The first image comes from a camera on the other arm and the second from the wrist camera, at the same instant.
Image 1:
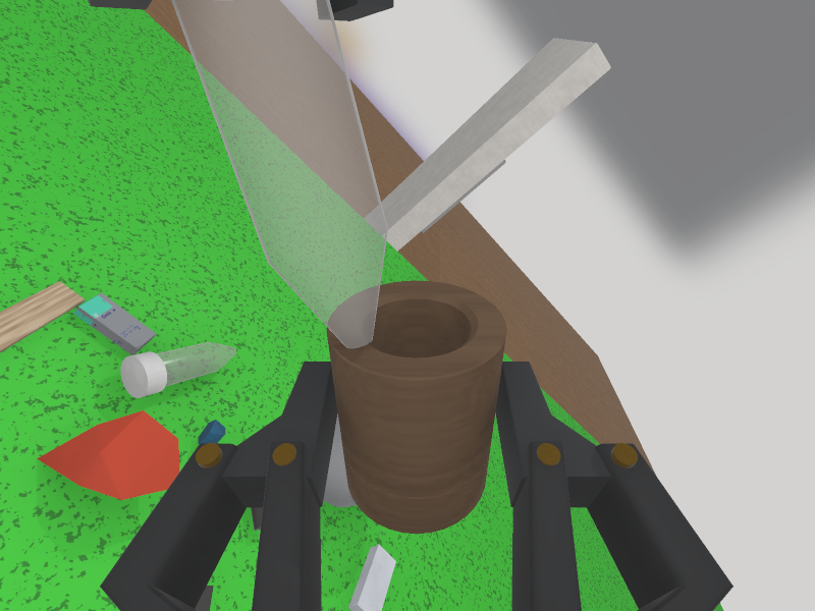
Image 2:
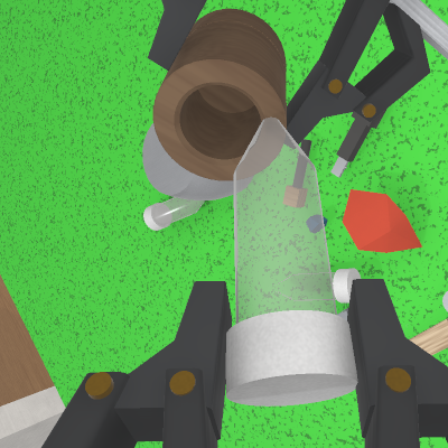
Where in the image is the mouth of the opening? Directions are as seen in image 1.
(416, 320)

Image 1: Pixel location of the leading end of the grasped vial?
(359, 342)

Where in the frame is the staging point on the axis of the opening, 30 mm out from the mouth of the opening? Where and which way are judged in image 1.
(416, 191)

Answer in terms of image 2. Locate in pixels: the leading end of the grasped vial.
(270, 124)

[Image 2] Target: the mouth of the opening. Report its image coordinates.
(220, 126)

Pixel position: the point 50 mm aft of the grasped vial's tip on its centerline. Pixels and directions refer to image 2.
(282, 266)

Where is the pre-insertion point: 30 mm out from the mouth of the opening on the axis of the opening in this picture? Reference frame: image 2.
(208, 180)

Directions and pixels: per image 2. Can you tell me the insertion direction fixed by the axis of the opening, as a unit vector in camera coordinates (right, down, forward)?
[-0.01, -0.66, 0.75]

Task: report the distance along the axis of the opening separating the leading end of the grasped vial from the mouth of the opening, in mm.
1 mm

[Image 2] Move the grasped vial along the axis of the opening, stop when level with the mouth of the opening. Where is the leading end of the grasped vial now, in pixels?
(270, 122)

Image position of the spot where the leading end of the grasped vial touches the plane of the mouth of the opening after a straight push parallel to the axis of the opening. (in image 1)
(359, 346)

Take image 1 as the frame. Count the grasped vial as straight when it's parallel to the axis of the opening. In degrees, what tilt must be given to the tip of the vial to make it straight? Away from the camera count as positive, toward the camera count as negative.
+12.6°

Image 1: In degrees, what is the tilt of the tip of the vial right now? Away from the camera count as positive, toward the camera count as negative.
-12.6°

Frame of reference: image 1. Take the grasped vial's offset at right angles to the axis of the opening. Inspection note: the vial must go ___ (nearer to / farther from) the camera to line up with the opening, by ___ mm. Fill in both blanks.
Farther from, 9 mm

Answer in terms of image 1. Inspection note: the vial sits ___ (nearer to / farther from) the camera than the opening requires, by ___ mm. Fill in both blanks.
Nearer to, 9 mm

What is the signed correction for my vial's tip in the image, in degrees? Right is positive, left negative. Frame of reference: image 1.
-12.3°

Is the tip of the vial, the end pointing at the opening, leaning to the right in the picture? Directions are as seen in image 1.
Yes

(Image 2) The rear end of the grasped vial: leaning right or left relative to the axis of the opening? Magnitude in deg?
right, 7.1 deg

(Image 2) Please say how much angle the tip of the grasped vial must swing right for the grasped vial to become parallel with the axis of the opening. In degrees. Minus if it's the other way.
+7.1
